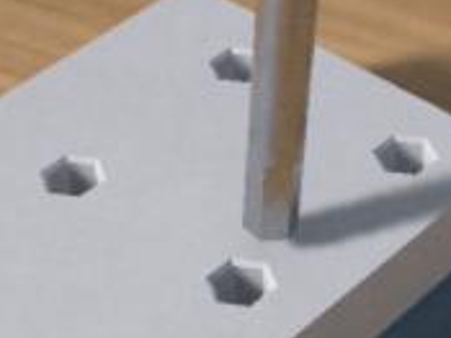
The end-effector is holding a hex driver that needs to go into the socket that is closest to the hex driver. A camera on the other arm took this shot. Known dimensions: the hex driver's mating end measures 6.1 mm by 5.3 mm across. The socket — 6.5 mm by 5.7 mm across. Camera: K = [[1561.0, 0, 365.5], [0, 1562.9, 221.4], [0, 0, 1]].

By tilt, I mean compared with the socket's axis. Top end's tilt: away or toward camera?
away
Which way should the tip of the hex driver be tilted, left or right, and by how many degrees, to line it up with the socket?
Right, 7 degrees
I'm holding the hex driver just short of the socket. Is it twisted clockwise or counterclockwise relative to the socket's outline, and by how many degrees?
Counterclockwise, 20 degrees.
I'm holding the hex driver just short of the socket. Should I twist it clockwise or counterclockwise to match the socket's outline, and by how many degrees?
Clockwise, 20 degrees.
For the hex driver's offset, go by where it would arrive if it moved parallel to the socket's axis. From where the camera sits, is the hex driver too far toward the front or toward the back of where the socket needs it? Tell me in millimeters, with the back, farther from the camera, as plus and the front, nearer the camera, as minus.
+5.9 mm
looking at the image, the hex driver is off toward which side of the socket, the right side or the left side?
the right side
